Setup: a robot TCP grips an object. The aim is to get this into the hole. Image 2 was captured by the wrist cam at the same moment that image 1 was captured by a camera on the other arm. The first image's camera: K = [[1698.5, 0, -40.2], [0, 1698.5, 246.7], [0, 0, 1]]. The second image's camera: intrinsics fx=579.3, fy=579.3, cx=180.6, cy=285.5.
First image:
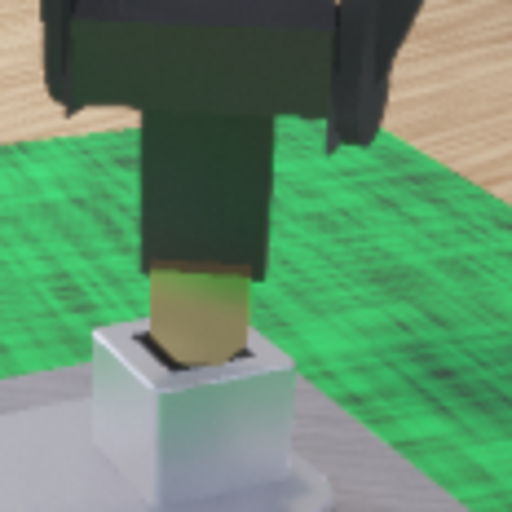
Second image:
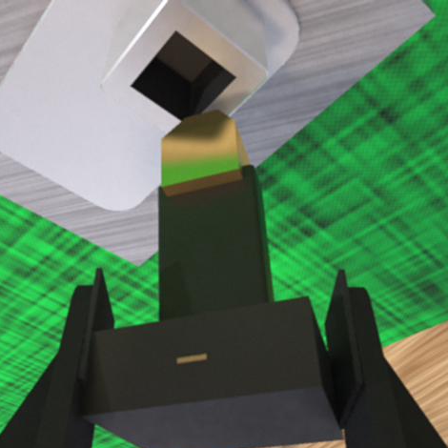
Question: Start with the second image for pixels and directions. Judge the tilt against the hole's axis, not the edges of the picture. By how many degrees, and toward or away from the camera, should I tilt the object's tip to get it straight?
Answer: 9 degrees, away from the camera.

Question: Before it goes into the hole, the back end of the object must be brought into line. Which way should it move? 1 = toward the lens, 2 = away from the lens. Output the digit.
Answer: 1

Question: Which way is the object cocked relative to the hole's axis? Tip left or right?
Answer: Left

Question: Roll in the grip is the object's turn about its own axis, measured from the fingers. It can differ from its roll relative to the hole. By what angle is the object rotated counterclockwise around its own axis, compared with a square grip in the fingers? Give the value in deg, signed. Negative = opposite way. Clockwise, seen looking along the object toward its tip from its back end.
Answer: +16

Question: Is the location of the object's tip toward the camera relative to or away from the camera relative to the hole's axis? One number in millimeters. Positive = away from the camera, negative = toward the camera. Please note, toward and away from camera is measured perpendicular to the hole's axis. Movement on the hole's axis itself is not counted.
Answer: +7.6

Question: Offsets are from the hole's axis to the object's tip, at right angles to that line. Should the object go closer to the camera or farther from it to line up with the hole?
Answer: Closer

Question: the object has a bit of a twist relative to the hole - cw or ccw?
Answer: cw

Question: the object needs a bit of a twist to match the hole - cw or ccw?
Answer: ccw

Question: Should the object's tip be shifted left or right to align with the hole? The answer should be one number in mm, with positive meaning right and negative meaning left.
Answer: -5.3

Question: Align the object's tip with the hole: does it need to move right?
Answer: No
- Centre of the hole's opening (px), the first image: x=192, y=345
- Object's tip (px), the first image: x=201, y=351
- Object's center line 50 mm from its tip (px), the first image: x=209, y=65
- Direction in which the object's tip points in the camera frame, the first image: [0.06, 0.84, 0.54]
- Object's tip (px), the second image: x=206, y=125
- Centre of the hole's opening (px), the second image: x=182, y=81
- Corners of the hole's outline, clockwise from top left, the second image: x=175, y=30, x=236, y=77, x=188, y=126, x=129, y=86
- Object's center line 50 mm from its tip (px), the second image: x=219, y=348
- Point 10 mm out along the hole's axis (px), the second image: x=180, y=111
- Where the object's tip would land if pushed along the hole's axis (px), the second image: x=206, y=115
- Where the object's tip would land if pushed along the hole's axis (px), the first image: x=201, y=370

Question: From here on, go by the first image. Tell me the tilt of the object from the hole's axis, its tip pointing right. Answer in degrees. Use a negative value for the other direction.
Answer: 0

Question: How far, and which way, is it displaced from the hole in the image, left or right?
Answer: 1.6 mm right

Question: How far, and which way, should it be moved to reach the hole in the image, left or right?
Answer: 1.6 mm left
